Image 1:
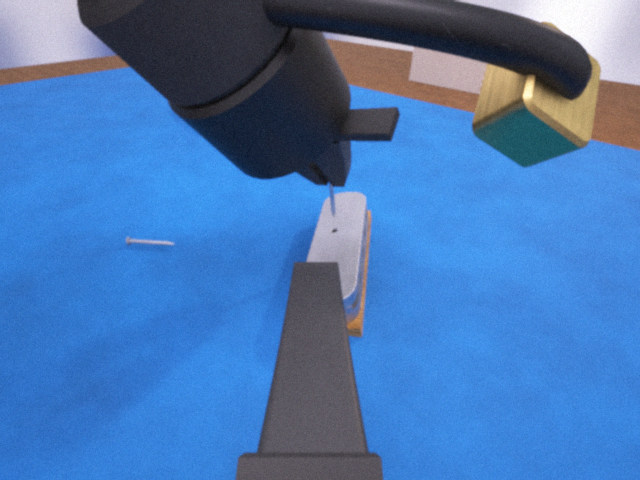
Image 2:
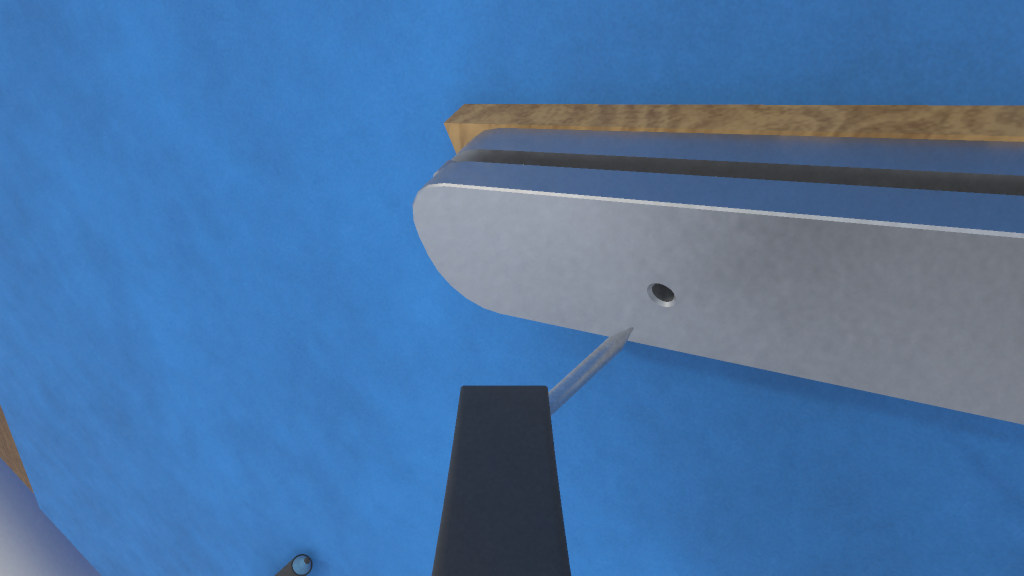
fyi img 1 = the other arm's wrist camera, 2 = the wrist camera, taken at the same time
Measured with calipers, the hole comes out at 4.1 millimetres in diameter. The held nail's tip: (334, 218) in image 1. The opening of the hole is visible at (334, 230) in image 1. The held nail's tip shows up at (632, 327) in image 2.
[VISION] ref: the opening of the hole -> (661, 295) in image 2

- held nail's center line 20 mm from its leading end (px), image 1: (331, 189)
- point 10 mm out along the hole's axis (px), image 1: (331, 218)
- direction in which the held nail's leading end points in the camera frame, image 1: [0.10, 0.92, 0.39]
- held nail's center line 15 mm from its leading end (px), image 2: (570, 384)
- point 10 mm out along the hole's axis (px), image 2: (635, 335)
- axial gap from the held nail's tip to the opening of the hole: 9.9 mm
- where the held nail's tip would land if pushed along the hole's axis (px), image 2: (658, 288)
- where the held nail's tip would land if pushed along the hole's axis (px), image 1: (336, 229)
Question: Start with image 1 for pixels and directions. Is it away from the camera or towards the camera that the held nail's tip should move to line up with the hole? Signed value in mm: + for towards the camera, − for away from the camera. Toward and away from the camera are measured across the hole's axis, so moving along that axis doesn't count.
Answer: -0.2
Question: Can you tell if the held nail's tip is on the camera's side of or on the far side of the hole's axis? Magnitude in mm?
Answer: camera's side, 0.2 mm
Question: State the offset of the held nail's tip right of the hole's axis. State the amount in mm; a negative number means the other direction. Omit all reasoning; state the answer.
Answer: 1.5
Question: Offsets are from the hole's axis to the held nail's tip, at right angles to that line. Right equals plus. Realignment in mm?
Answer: -1.5 mm
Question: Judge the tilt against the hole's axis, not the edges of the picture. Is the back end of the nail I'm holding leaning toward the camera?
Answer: No.
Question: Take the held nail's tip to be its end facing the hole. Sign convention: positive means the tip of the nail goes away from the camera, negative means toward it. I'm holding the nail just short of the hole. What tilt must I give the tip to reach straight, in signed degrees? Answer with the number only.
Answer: 11
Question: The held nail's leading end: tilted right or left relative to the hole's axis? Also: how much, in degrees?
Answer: left, 6 degrees
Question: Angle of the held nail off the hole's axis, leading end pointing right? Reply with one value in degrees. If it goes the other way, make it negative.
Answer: -6
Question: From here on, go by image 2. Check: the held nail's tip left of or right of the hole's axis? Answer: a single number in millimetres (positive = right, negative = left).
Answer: -1.0
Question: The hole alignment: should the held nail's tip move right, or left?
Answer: right
